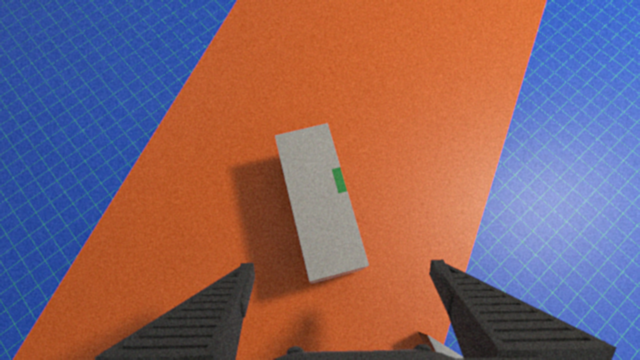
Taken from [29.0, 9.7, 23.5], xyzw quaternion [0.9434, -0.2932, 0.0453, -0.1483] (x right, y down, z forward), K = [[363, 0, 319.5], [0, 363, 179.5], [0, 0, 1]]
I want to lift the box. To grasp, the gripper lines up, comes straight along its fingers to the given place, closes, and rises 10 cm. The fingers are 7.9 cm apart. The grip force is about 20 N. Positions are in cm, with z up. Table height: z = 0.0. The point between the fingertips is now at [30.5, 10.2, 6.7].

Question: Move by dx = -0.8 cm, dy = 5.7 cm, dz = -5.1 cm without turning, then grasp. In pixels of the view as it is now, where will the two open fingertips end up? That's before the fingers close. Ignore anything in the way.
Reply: [210, 204] and [337, 202]

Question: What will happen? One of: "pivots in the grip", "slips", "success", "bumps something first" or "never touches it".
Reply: bumps something first

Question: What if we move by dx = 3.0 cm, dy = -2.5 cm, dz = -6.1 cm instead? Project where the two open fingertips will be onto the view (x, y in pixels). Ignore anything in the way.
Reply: [336, 282] and [465, 280]

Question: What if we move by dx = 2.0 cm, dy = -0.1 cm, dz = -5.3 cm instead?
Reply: [298, 258] and [430, 256]

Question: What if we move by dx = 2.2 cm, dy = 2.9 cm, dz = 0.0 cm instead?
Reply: [262, 193] and [426, 191]

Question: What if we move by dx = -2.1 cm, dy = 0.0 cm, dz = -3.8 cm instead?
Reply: [233, 298] and [379, 296]
